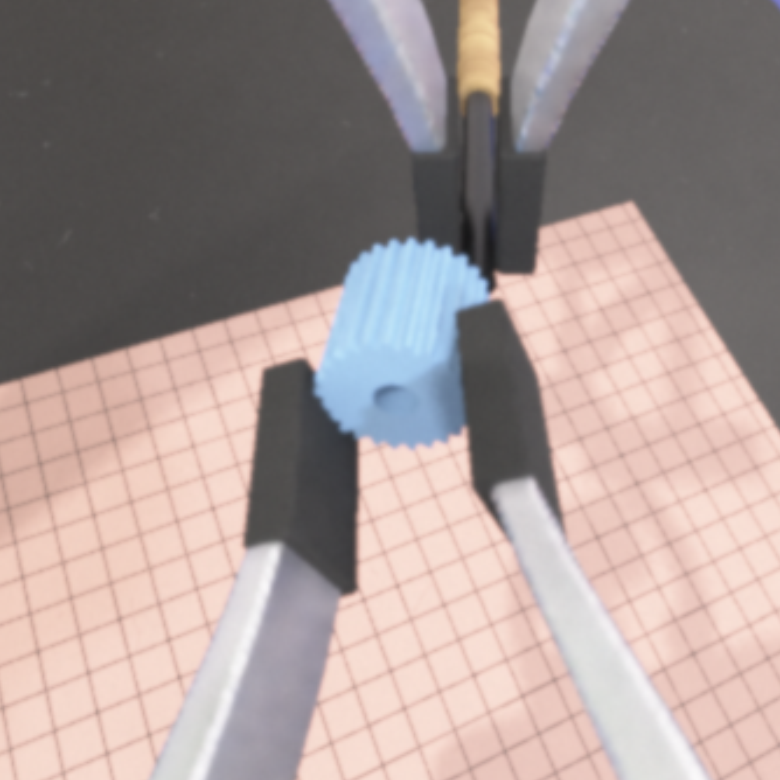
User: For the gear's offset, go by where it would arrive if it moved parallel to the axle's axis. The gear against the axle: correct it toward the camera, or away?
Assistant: away
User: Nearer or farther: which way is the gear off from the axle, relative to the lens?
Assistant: Nearer
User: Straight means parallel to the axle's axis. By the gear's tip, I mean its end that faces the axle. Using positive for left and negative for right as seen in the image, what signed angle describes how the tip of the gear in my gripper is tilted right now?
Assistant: -5°
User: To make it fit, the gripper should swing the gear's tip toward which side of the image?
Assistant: Left
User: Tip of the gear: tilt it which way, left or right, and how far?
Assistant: 5° to the left
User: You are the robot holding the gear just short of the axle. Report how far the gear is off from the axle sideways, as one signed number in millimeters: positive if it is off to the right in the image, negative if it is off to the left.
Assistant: -11 mm
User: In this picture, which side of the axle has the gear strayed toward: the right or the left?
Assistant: It has strayed toward the left.
